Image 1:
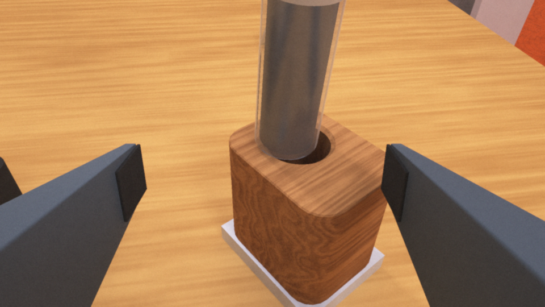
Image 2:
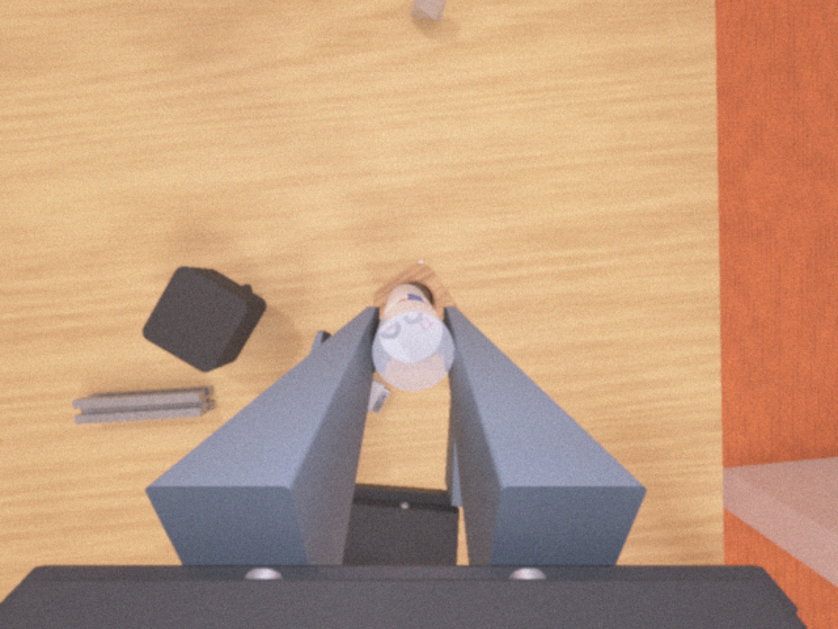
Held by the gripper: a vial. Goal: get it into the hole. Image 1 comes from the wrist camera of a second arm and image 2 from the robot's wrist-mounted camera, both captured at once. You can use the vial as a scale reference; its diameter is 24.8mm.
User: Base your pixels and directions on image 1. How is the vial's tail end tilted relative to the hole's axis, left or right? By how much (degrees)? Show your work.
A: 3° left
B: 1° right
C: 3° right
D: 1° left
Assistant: Leading end at [285, 139]
50 mm back along its center line: [301, 18]
If it were straight, that would be at [293, 12]
The difference has a component of 8.4 px right
At about 3.25 px/mm, that's 8.4 / 3.25 = 2.6 mm
Its tail end leans asin(2.6 / 50) = 3° that way, so its leading end points left
Answer: C
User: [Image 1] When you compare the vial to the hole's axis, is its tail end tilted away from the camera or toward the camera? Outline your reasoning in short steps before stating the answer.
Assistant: If it were straight, the vial would be seen about 52° from end-on
It's seen about 48° from end-on
Its tail end leans 52 - 48 = 4° toward the camera, so its leading end points away from the camera
Answer: Toward
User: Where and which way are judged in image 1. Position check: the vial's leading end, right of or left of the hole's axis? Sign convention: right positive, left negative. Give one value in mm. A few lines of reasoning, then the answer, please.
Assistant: Leading end at [285, 139], hole at [298, 140]
Gap along the axis ≈ 1.1 mm
Pushed straight in, it lands at [285, 141]
Its miss has a component of 13.1 px left
Scale that way ≈ 2.52 px/mm
Offset = 13.1 / 2.52 = 5.2 mm
Answer: -5.2
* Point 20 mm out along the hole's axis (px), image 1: [302, 96]
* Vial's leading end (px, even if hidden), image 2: [406, 303]
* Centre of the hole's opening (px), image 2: [414, 302]
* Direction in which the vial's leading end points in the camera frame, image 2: [-0.05, -0.16, 0.99]
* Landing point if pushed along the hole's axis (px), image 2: [406, 302]
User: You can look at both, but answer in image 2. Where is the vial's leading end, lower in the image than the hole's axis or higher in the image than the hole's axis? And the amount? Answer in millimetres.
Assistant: Lower, 0.6 mm
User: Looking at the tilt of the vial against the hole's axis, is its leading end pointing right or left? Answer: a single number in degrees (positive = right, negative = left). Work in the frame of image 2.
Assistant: -2
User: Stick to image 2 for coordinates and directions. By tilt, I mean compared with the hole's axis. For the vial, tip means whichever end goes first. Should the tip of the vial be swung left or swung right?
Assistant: It should be swung right.
